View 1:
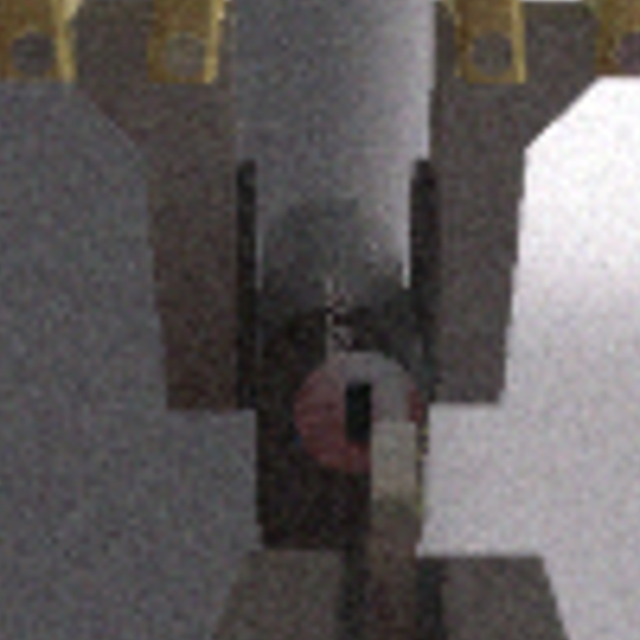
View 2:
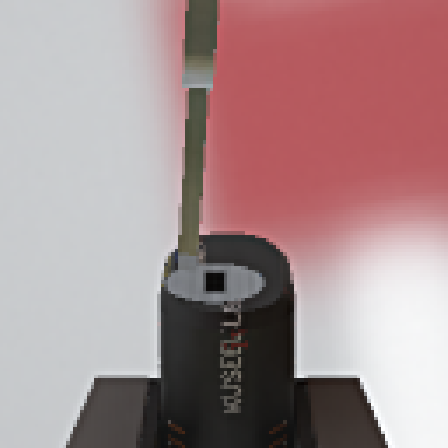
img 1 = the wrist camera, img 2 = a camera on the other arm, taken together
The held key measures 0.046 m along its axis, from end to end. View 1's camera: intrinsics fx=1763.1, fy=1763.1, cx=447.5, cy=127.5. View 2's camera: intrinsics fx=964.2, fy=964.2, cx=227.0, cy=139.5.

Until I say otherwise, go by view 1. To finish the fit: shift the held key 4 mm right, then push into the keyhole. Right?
No. That move goes the wrong way. Swing the held key's back end 3.9 deg right, pivoting on its tip. Shift the held key 4 mm left. Then slide it straight in.
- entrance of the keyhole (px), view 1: [358, 412]
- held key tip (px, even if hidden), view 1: [394, 412]
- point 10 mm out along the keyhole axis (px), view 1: [363, 453]
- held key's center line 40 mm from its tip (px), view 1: [392, 614]
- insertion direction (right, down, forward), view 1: [-0.09, -0.23, 0.97]
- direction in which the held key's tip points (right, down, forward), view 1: [-0.03, -0.23, 0.97]
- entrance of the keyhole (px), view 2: [215, 282]
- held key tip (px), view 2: [187, 267]
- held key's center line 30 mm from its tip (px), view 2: [202, 29]
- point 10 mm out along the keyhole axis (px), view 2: [214, 207]
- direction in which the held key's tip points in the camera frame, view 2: [-0.07, 0.97, 0.25]
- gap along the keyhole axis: 2 mm
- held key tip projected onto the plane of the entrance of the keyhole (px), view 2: [187, 285]
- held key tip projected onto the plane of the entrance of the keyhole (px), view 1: [392, 402]
